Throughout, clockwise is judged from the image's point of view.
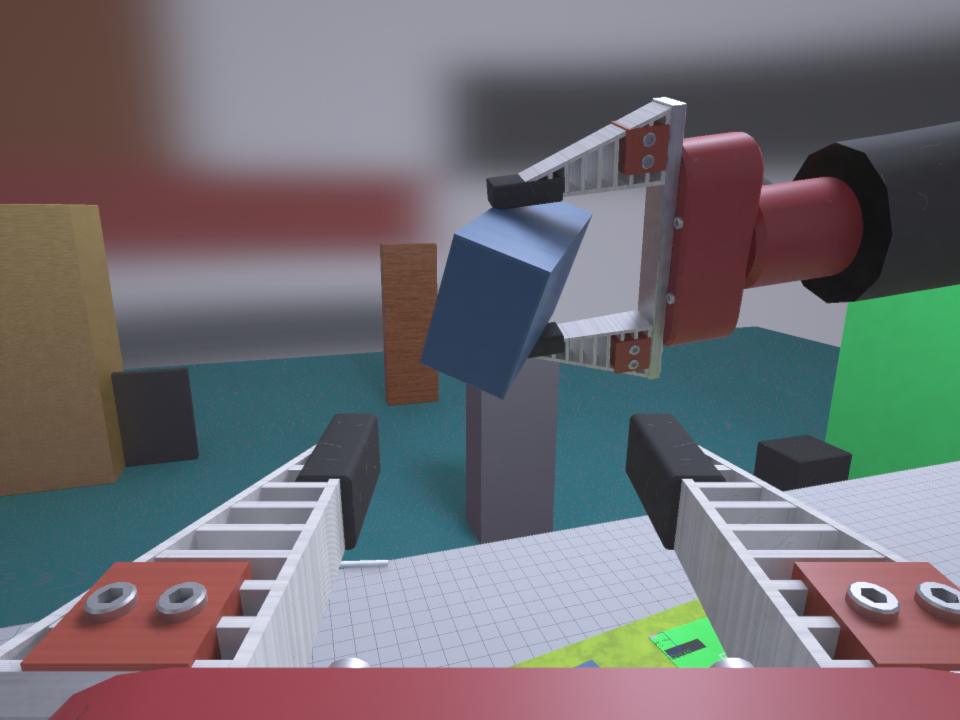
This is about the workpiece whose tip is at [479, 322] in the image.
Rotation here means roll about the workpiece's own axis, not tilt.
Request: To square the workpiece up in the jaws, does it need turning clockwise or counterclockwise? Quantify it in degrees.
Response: 19° counterclockwise

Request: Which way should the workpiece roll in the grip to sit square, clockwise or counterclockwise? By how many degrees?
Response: 19° counterclockwise
